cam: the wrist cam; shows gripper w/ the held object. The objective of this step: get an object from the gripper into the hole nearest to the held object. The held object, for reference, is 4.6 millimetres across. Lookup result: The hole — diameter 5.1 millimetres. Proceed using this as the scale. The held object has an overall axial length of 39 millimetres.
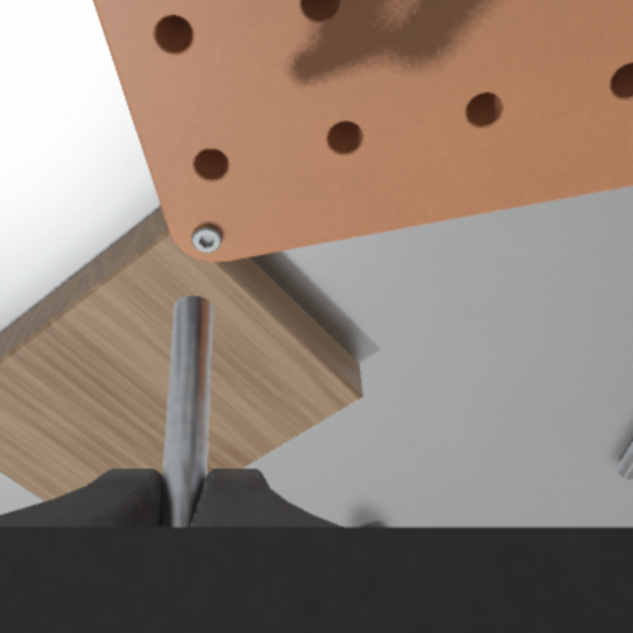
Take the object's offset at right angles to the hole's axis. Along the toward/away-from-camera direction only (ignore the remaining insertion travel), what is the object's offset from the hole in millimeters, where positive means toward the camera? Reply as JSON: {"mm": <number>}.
{"mm": 2}

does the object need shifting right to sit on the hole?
yes

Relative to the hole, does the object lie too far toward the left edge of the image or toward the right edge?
It lies too far toward the left edge.

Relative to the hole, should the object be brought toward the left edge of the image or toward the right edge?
It should be brought toward the right edge.

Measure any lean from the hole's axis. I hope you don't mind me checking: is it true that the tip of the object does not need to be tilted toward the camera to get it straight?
Yes

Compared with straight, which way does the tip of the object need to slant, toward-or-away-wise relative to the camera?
Away from the camera

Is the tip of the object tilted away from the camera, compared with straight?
No
